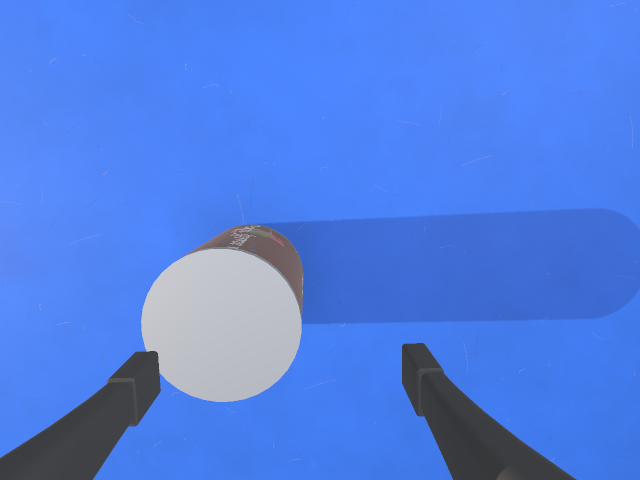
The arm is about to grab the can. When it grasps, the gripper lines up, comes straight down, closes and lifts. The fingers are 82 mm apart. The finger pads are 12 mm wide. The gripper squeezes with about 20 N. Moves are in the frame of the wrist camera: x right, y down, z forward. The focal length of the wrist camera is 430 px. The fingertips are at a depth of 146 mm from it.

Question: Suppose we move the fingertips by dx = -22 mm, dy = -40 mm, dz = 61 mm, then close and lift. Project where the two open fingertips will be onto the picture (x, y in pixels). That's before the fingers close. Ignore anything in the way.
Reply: (162, 249) and (332, 245)

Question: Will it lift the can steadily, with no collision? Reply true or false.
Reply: false

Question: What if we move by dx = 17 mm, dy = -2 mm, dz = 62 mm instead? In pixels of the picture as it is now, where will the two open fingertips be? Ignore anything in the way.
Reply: (243, 327) and (412, 322)

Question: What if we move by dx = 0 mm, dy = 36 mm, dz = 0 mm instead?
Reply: (159, 478) and (401, 469)

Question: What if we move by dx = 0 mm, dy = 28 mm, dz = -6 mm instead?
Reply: (152, 465) and (405, 455)
